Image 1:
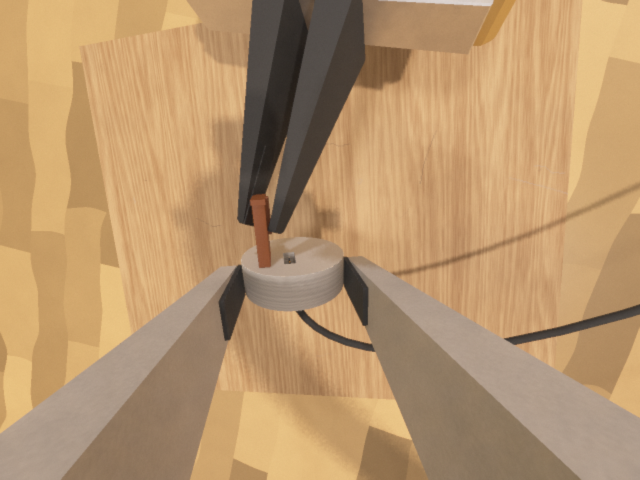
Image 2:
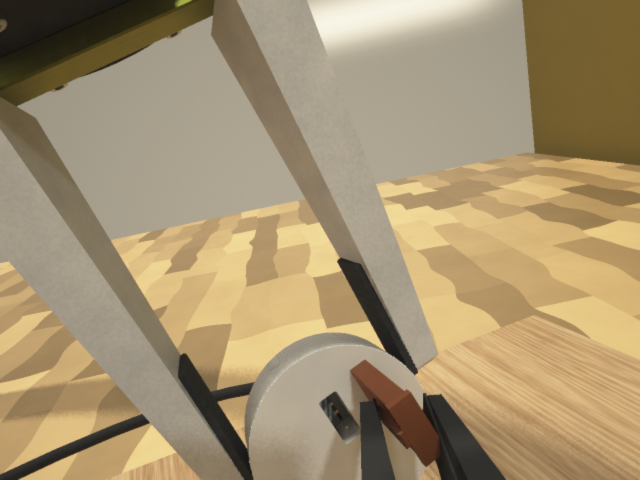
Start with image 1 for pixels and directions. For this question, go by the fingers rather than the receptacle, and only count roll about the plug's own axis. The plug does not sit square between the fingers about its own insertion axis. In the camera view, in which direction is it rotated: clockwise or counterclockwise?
Counterclockwise
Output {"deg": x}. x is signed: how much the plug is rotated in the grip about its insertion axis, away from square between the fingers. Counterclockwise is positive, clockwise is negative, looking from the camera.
{"deg": 28}
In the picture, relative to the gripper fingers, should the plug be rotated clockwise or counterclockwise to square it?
It should be rotated clockwise.
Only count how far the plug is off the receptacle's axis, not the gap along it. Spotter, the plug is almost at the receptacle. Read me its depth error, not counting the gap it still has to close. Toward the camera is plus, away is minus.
+2.3 mm
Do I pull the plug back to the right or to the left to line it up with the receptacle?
right
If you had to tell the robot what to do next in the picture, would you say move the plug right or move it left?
I'd say move it right.
